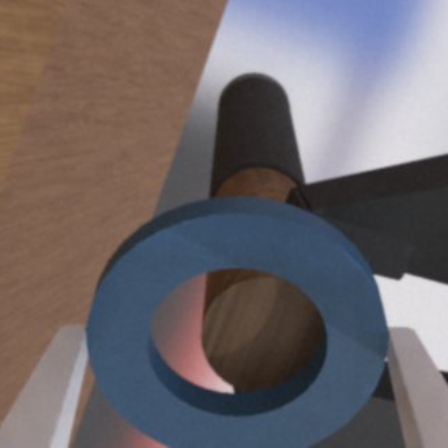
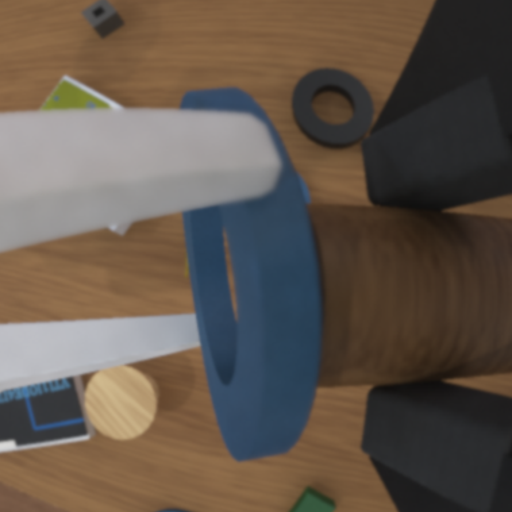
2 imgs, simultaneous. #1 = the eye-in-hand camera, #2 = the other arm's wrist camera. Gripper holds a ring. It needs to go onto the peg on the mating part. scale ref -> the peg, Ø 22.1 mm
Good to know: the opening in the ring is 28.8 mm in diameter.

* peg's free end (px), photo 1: [265, 337]
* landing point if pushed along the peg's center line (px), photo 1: [237, 309]
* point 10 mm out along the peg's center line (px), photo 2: [213, 295]
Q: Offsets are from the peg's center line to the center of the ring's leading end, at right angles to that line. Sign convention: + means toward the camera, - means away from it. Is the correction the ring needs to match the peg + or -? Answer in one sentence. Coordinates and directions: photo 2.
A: The correction is +.
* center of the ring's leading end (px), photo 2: [248, 271]
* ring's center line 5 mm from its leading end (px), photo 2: [212, 276]
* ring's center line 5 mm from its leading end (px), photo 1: [237, 343]
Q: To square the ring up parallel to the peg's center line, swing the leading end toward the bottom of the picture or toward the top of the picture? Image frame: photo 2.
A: down
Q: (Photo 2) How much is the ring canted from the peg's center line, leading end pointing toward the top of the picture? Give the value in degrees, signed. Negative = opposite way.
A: 8
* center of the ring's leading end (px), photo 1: [237, 323]
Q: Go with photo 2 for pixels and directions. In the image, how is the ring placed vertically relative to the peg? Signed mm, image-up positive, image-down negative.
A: +3.0 mm
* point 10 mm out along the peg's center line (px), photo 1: [267, 370]
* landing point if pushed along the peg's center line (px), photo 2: [279, 271]
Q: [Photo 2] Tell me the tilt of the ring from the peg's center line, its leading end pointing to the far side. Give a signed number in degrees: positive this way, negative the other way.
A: 3
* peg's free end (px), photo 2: [293, 295]
